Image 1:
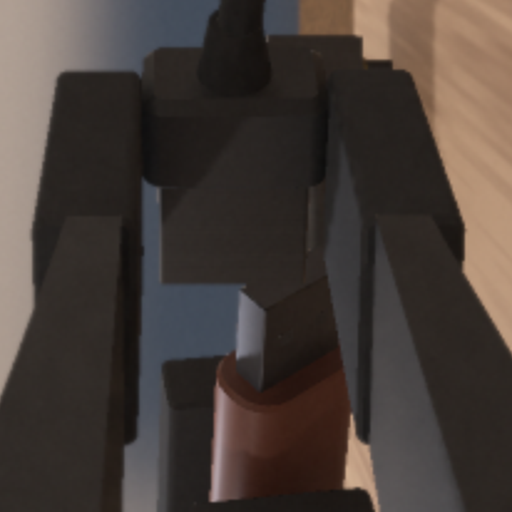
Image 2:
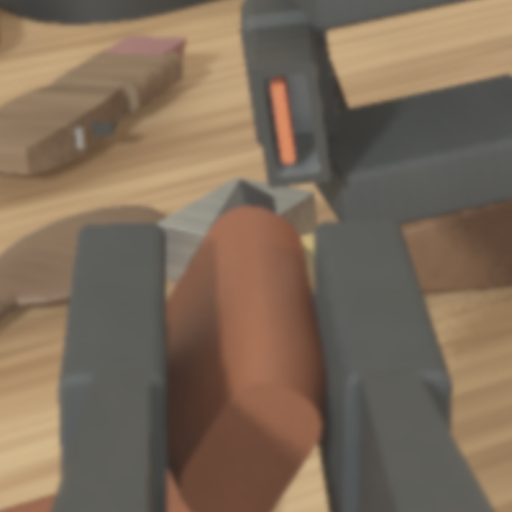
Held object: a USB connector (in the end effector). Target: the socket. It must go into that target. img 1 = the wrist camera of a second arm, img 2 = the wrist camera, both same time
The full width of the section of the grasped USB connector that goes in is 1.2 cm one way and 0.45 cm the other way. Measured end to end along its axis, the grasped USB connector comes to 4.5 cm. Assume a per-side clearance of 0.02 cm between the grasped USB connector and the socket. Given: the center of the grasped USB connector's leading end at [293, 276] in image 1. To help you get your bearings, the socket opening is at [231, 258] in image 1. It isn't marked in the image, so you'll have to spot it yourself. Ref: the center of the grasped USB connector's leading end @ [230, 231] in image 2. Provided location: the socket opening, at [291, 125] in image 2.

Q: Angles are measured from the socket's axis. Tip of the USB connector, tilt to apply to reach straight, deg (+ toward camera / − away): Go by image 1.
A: 3.8°

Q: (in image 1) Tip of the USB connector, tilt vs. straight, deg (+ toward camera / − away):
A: -3.8°

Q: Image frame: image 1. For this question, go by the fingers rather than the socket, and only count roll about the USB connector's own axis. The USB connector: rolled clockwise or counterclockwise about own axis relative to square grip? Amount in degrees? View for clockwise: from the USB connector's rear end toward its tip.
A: clockwise, 30.1 degrees

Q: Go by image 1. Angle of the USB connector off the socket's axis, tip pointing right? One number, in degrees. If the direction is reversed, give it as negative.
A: +1.4

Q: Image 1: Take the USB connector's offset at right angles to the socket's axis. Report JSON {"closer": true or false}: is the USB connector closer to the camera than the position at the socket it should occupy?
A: {"closer": false}

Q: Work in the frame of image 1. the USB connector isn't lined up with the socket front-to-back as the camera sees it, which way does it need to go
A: forward, toward the camera

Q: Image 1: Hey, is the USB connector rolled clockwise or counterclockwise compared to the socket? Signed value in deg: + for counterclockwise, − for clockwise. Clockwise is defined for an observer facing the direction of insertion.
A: -38.2
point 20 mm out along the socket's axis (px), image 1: [228, 395]
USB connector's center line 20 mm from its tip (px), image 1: [283, 412]
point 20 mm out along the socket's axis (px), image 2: [293, 201]
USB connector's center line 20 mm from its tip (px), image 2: [237, 316]
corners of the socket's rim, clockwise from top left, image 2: [262, 78], [305, 72], [319, 172], [277, 177]
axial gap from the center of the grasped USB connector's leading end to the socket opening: 10.2 mm
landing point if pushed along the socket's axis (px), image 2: [232, 191]
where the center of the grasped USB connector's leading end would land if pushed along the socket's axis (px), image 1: [296, 205]

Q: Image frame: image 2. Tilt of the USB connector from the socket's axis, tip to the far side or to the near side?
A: far side
